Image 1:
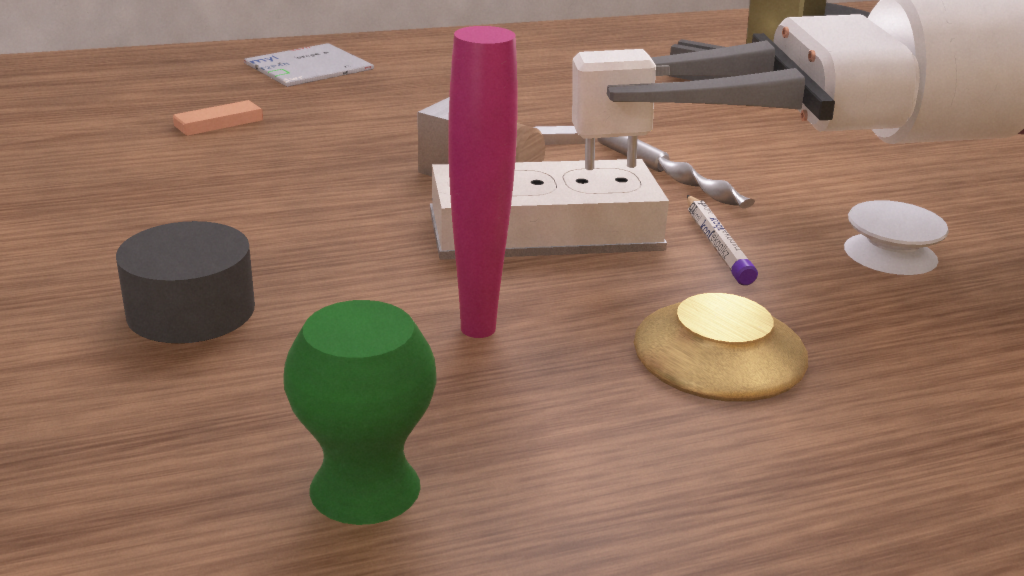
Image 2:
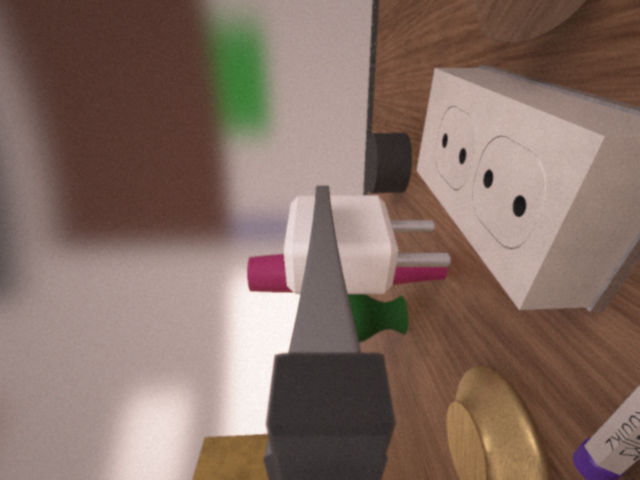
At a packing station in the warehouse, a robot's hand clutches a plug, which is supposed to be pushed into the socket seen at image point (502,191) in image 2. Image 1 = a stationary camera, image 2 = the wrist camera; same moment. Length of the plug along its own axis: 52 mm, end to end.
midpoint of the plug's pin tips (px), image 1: [610, 167]
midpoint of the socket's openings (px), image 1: [601, 180]
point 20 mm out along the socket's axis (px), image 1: [605, 140]
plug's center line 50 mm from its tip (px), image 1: [613, 59]
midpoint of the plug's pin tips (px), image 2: [440, 242]
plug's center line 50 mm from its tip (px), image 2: [293, 242]
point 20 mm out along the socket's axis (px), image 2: [438, 192]
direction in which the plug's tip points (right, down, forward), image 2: [1.00, 0.00, 0.00]
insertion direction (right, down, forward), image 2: [1.00, -0.03, 0.05]
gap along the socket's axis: 14.8 mm
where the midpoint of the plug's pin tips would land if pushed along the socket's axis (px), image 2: [482, 241]
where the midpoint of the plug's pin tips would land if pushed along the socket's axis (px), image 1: [608, 197]
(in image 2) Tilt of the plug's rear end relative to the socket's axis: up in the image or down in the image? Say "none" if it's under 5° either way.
none
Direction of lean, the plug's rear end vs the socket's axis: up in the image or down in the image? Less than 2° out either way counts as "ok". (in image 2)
ok
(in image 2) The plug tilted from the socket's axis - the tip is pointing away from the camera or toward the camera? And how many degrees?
toward, 3°
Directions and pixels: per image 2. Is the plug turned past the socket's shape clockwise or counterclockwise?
clockwise
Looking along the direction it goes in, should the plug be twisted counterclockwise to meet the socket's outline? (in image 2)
Yes.
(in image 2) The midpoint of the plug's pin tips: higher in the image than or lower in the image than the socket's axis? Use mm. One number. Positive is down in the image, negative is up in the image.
15.8
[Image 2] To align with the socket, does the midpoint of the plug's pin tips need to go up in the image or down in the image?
up
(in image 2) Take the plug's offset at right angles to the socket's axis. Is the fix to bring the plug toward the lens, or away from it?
Toward the lens, 11.1 mm.
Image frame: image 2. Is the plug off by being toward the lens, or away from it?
Away from the lens, 11.1 mm.
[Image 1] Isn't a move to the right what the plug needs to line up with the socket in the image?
No
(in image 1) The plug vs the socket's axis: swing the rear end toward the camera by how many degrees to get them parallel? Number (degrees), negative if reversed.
-1
